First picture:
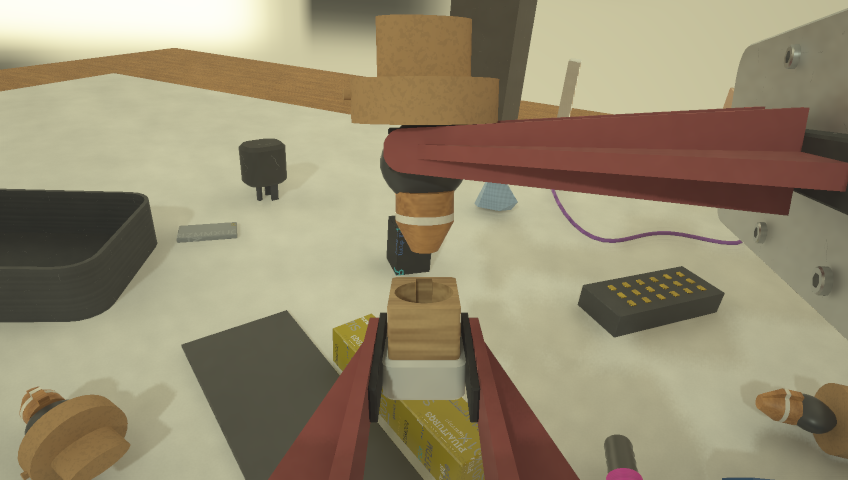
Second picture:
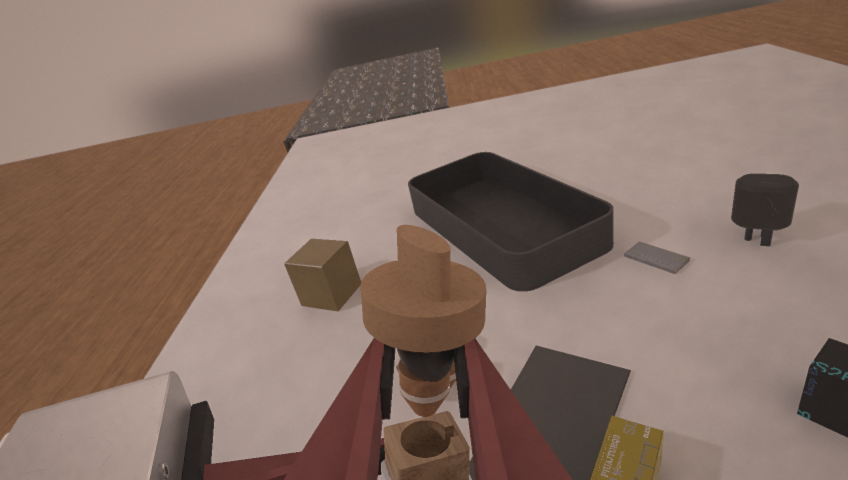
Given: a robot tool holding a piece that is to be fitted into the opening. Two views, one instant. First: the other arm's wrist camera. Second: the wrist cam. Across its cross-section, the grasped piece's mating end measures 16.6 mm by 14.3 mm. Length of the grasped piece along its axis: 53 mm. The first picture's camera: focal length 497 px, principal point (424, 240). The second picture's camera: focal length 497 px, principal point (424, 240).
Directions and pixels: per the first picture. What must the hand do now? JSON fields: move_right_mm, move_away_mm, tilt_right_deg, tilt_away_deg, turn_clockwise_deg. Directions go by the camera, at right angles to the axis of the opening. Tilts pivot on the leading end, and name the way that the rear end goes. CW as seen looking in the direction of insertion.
{"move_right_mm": -0.2, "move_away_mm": 0.0, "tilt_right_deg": 0, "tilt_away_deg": 0, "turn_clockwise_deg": 12}
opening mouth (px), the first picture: (424, 291)
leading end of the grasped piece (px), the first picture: (424, 249)
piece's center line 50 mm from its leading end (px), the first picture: (424, 34)
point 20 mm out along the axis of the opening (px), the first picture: (424, 215)
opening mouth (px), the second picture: (425, 438)
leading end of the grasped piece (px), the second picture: (425, 408)
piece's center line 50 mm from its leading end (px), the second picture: (422, 250)
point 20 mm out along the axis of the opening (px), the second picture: (424, 383)
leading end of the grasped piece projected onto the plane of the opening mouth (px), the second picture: (425, 438)
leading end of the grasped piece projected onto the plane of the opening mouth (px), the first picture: (424, 291)
